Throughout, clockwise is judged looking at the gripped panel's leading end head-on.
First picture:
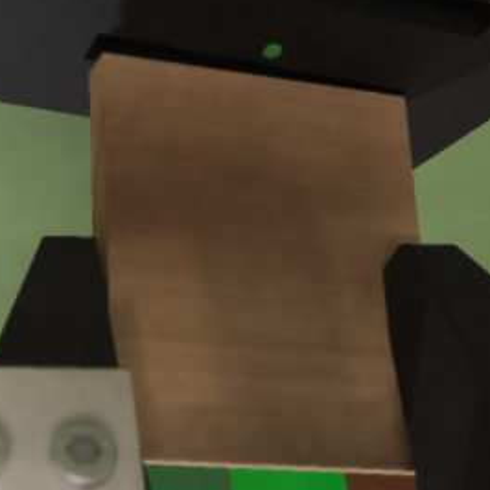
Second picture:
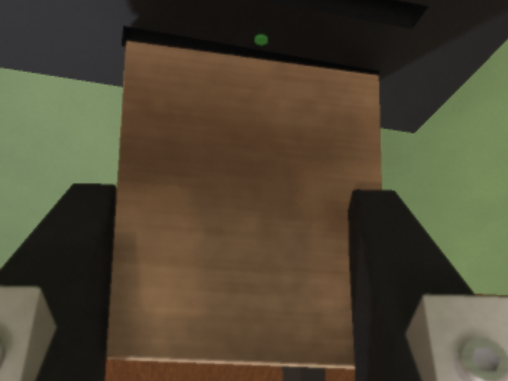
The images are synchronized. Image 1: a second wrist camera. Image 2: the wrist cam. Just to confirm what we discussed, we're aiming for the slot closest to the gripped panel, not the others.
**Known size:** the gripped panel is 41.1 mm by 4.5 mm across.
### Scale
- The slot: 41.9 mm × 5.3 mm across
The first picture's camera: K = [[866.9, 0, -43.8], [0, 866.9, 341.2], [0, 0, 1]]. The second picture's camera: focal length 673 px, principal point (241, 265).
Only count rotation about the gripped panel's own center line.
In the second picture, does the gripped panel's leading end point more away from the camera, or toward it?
away
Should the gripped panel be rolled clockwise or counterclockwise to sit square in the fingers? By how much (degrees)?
12 degrees clockwise
